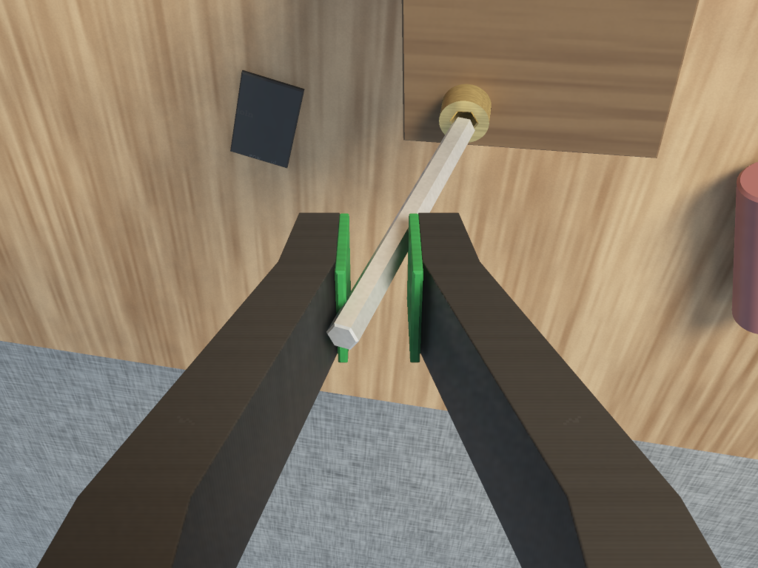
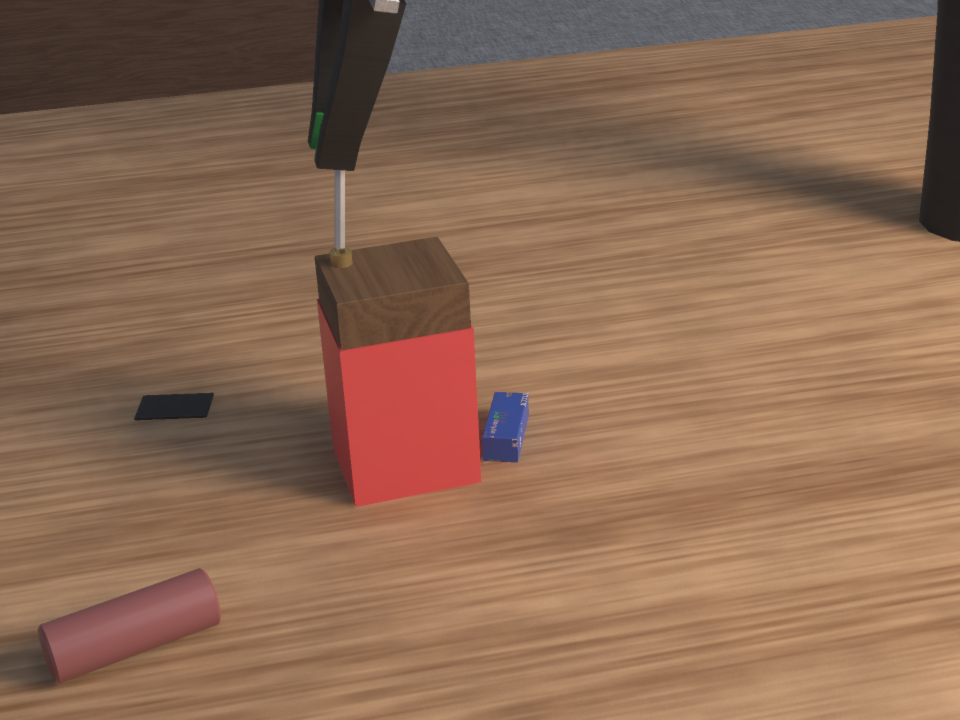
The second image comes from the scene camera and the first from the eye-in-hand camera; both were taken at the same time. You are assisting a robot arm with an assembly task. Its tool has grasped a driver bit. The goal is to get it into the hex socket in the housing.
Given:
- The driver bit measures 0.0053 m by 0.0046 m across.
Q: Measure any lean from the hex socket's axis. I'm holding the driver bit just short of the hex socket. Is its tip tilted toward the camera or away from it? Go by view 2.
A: Toward the camera.
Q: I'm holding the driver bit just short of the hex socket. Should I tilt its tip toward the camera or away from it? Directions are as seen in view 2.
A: Away from the camera.
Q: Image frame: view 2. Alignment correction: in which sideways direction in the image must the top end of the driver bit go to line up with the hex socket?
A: Left
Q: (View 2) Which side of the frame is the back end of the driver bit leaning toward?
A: Right
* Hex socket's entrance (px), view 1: [463, 122]
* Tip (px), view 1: [463, 127]
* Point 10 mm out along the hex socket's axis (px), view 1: [459, 150]
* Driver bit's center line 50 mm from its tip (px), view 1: [384, 263]
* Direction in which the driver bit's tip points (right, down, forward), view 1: [0.34, -0.60, 0.73]
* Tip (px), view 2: [339, 248]
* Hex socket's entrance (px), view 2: [340, 251]
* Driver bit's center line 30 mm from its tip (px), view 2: [339, 186]
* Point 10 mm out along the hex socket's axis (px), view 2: [338, 232]
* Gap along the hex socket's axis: 1.7 mm
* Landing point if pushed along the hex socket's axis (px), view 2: [340, 251]
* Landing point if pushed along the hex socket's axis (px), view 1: [463, 122]
